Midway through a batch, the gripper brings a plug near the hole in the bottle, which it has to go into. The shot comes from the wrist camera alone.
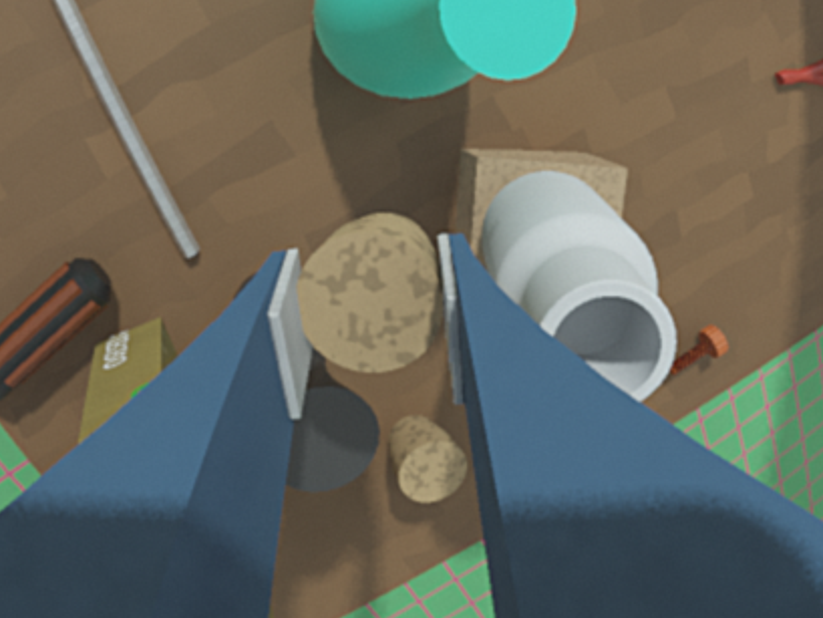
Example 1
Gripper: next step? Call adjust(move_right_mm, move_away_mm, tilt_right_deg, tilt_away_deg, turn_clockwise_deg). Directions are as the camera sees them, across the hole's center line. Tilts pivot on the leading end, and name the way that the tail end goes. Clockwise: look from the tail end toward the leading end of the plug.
adjust(35.0, 26.9, 3, 0, 0)
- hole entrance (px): [606, 349]
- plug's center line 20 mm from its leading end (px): [370, 299]
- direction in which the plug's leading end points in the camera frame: [0.04, -0.43, 0.90]

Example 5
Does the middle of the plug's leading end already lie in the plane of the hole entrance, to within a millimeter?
yes
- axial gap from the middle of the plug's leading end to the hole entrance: 1 mm
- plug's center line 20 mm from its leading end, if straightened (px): [377, 297]
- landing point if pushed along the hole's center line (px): [386, 258]
